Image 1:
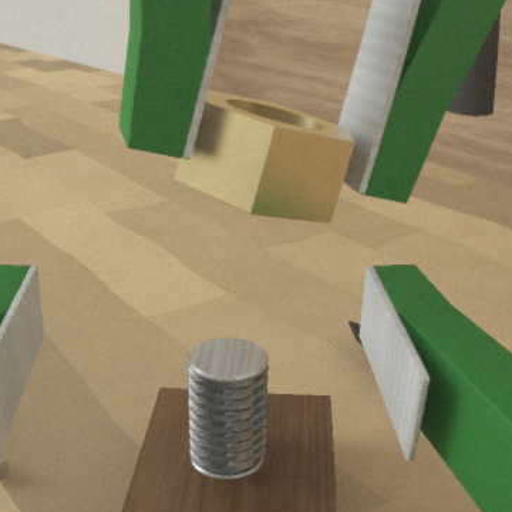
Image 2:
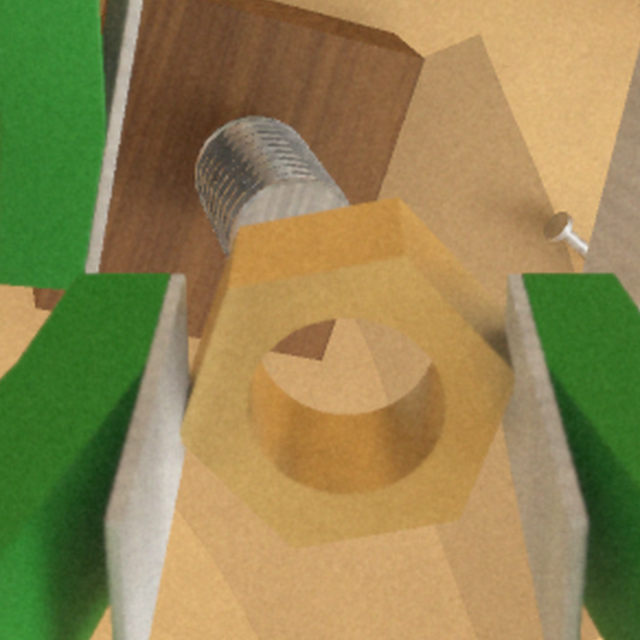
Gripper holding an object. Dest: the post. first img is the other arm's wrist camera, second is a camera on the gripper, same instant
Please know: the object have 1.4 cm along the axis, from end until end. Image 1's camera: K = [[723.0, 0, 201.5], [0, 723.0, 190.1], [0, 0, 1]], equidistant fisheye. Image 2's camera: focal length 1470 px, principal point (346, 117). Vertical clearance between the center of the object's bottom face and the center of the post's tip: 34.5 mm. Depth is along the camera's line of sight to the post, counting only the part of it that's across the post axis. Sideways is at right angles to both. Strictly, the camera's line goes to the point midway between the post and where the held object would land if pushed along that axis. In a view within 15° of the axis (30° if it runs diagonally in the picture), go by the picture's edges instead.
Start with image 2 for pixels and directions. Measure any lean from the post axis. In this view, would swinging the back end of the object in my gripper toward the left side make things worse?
Yes
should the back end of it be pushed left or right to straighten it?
right
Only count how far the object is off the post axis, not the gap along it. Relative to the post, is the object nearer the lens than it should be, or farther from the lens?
Nearer
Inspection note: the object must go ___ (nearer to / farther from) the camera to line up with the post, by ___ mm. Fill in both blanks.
Farther from, 5.8 mm
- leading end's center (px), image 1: (254, 191)
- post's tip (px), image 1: (228, 356)
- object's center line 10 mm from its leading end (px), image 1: (269, 134)
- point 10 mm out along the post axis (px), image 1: (228, 310)
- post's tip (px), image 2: (294, 241)
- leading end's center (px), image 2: (346, 334)
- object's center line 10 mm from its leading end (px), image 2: (346, 387)
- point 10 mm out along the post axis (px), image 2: (315, 275)
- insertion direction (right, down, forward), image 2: [-0.26, -0.30, 0.92]
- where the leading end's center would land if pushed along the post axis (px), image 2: (268, 204)
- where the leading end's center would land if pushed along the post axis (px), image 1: (250, 367)
